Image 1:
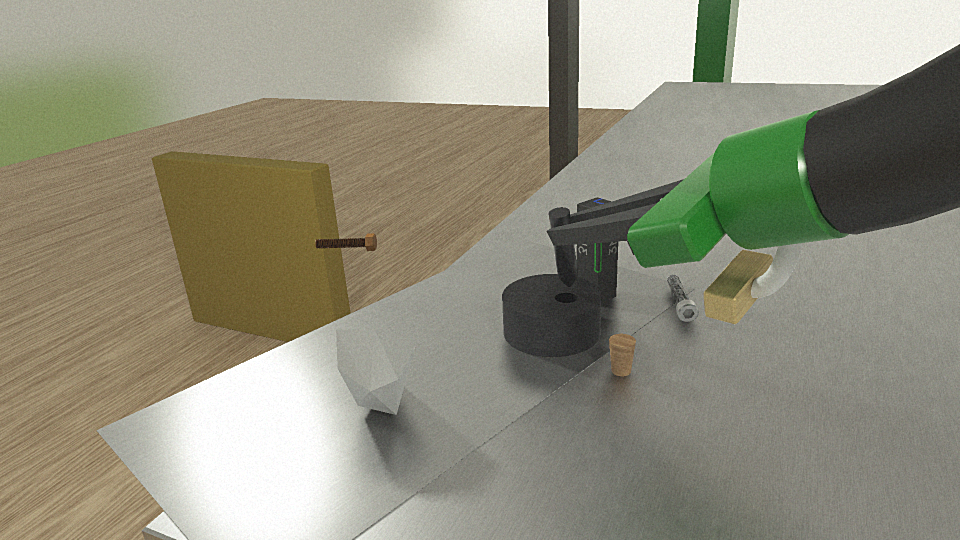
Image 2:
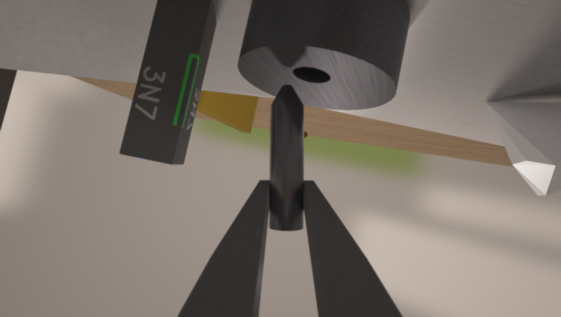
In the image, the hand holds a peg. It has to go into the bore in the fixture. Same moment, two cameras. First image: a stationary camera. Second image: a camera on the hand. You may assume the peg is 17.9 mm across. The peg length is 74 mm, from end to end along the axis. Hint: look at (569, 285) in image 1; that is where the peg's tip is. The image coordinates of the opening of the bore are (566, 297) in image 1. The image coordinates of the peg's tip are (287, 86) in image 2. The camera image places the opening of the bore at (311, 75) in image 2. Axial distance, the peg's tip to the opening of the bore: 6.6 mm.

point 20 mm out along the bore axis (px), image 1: (566, 277)
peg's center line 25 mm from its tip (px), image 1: (566, 261)
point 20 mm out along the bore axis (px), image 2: (303, 112)
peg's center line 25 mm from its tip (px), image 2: (286, 132)
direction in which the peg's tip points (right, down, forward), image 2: [0.01, -1.00, 0.06]
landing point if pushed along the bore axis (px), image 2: (289, 74)
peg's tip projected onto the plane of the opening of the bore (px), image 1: (569, 291)

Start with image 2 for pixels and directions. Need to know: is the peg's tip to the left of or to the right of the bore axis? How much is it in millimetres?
left, 11 mm

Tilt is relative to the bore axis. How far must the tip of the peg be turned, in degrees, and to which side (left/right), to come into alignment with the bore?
12 degrees, right

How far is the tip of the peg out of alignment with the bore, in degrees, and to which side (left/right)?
12 degrees, left

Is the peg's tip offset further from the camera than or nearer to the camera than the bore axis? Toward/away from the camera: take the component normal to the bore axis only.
further
